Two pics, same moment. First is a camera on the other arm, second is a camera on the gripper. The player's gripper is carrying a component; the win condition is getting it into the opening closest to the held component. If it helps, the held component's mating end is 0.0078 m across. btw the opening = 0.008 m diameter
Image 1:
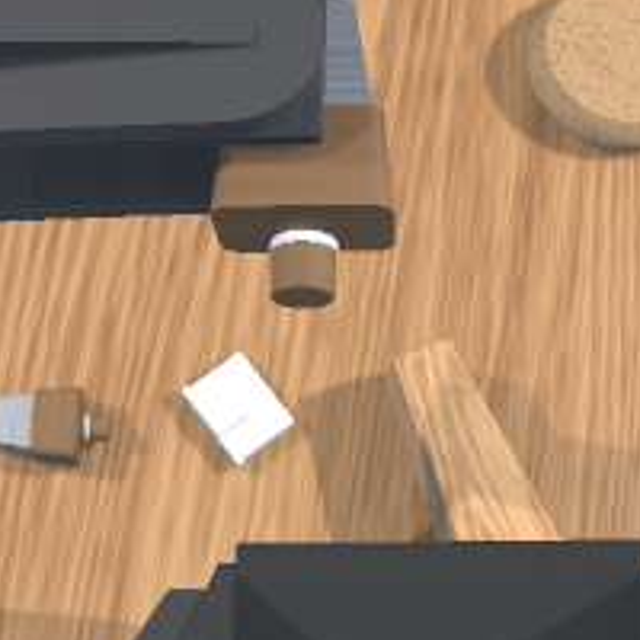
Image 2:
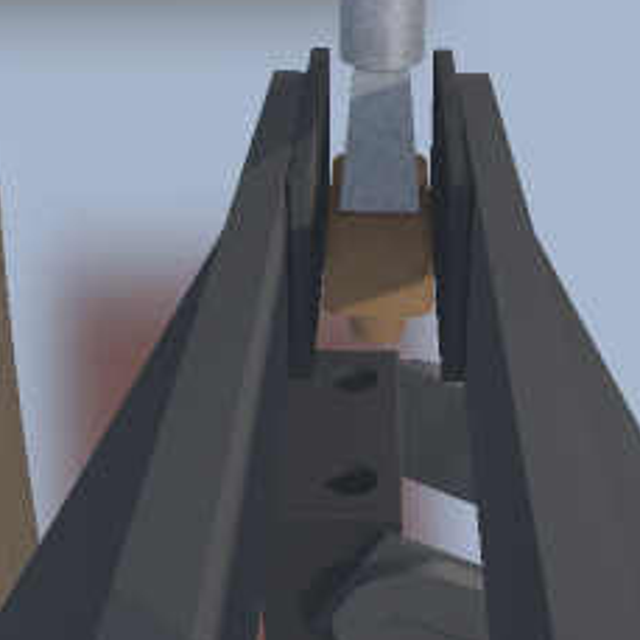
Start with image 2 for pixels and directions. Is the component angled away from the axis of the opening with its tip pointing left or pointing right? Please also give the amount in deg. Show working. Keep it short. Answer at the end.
Tip at [377, 328]
30 mm back along its center line: [380, 127]
If it were straight, that would be at [380, 127]
The difference has a component of 0.0 px left
At about 8.01 px/mm, that's 0.0 / 8.01 = 0.0 mm
Its tail end leans asin(0.0 / 30) = 0° that way
Answer: 0 degrees
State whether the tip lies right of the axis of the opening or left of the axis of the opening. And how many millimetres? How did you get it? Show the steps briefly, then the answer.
Tip at [377, 328], opening at [351, 479]
Gap along the axis ≈ 29.3 mm
Pushed straight in, it lands at [375, 489]
Its miss has a component of 24.3 px right
Scale that way ≈ 6.81 px/mm
Offset = 24.3 / 6.81 = 3.6 mm
Answer: 3.6 mm right
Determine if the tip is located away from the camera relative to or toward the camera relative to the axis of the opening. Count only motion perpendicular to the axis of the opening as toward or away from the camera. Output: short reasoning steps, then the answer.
Image 2: tip at [377, 328], opening at [351, 479]
Image 1: tip at [302, 298], opening at [321, 552]
Let g be the gap along the axis, d the offset away from image 2's camera, and s the offset to the right in image 2
s ≈ 3.6 mm
In image 2 it looks 20.7 mm out along the axis: 0.76 g + 0.65 d - 0.01 s = 20.7
In image 1 it looks -2.6 mm across the axis (right is positive): 1.0 d - 0.05 s = -2.6
Solving: g = 29.4 mm, d = -2.4 mm
Answer: Toward
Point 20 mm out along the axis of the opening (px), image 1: [323, 383]
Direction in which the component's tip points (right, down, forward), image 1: [0.01, 0.95, -0.31]
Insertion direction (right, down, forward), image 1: [0.01, 0.95, -0.31]
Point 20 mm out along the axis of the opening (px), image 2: [351, 373]
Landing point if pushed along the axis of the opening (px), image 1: [298, 547]
